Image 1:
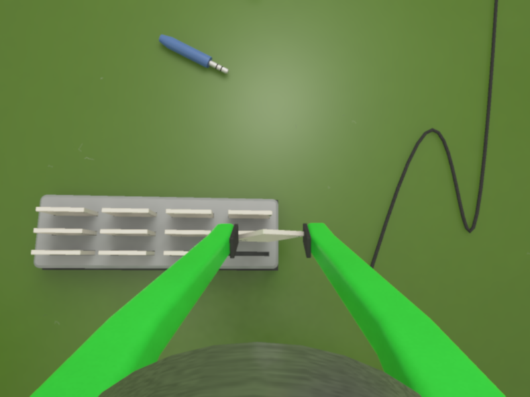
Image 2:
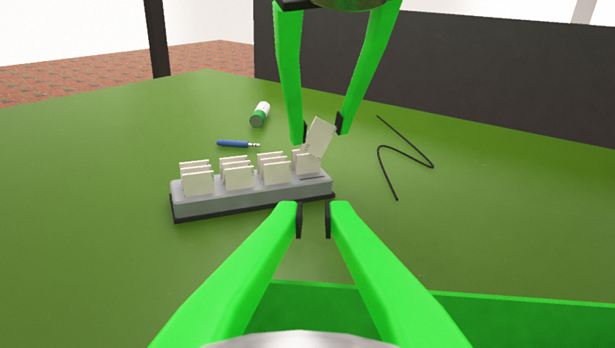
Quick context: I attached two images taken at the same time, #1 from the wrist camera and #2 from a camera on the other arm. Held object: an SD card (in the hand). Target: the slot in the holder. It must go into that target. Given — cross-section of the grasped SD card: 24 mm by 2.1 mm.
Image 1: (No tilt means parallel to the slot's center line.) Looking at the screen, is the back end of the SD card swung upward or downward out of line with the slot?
upward
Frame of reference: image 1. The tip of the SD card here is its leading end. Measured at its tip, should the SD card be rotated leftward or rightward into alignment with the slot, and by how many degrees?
Rightward, 28°
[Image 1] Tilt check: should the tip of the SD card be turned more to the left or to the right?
right
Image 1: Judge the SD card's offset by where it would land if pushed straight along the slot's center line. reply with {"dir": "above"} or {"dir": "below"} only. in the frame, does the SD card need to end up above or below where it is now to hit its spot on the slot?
{"dir": "below"}
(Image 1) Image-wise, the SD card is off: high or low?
High
